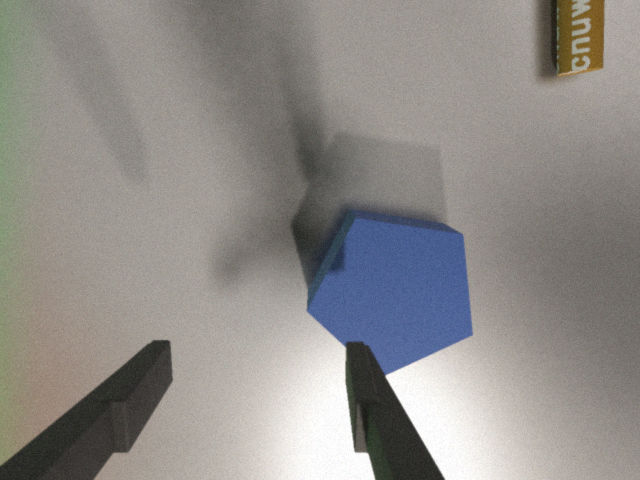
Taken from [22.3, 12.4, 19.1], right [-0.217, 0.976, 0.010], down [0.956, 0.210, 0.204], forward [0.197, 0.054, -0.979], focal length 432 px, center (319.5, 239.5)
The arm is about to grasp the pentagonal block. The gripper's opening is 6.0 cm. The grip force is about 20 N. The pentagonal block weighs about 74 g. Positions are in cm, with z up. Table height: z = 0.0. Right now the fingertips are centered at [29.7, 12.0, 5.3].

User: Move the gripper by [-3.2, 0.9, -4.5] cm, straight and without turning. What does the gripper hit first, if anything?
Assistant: The pentagonal block

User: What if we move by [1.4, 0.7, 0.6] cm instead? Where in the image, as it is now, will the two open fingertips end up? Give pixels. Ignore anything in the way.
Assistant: [182, 411] and [358, 411]

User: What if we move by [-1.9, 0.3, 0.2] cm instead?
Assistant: [187, 314] and [366, 315]

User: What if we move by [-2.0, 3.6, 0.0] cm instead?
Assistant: [284, 328] and [459, 329]

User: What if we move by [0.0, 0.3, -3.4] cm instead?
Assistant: [205, 323] and [346, 324]
